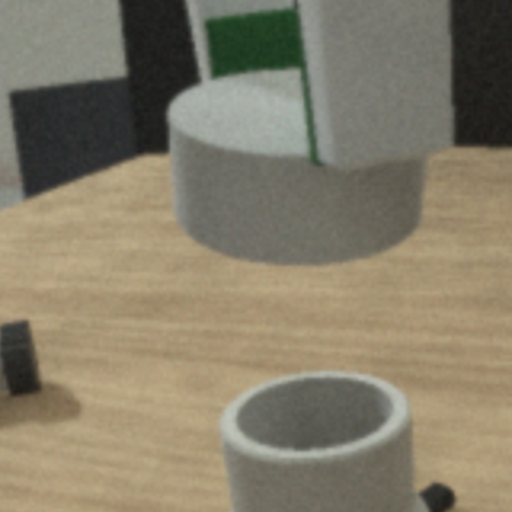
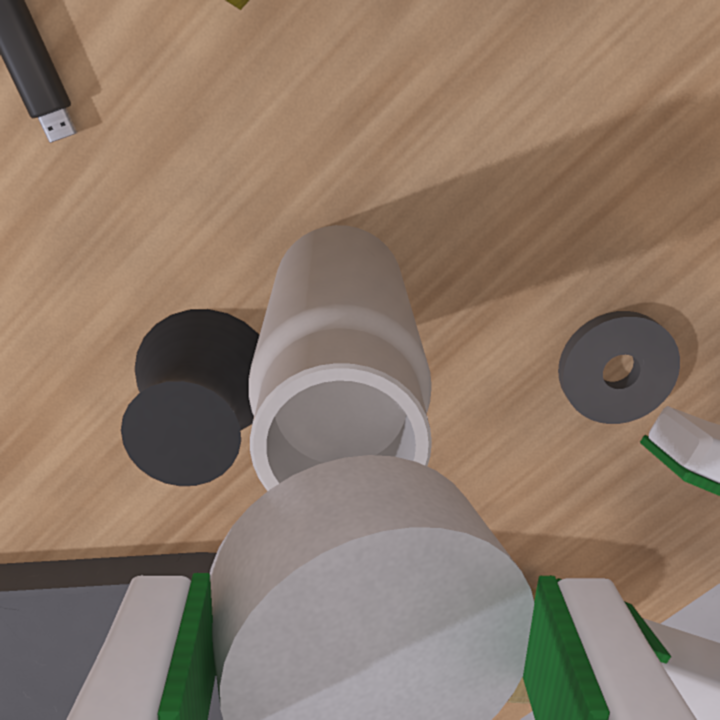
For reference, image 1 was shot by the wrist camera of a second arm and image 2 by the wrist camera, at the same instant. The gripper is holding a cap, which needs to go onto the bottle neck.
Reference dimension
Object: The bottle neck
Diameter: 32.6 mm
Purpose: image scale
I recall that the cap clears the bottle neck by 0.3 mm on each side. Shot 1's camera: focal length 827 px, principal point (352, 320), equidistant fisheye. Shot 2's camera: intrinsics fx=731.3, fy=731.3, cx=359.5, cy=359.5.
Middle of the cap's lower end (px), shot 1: (298, 205)
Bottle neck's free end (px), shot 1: (314, 410)
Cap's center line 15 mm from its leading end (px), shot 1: (300, 112)
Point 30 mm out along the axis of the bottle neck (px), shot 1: (297, 237)
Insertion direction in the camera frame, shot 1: [0.07, 0.93, 0.36]
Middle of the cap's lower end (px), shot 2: (350, 578)
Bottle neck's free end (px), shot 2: (341, 448)
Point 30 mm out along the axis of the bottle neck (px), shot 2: (342, 554)
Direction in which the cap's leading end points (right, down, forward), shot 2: [-0.27, -0.37, 0.89]
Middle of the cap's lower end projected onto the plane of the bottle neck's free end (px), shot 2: (346, 447)
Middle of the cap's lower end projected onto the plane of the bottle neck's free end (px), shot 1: (318, 412)
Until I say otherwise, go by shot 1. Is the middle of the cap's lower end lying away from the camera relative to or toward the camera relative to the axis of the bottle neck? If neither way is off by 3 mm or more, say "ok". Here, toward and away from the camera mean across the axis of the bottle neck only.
ok
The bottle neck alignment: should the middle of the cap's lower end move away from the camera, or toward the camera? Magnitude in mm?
Away, 0.9 mm
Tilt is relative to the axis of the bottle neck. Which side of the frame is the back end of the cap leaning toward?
Right
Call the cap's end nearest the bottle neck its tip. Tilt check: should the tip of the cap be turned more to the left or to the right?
right
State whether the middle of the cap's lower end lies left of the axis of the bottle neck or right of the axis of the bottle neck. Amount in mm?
Right, 0.6 mm
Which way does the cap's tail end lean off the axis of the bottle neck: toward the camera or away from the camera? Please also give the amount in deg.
Toward, 13°
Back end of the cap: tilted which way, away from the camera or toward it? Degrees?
Toward the camera, 13°
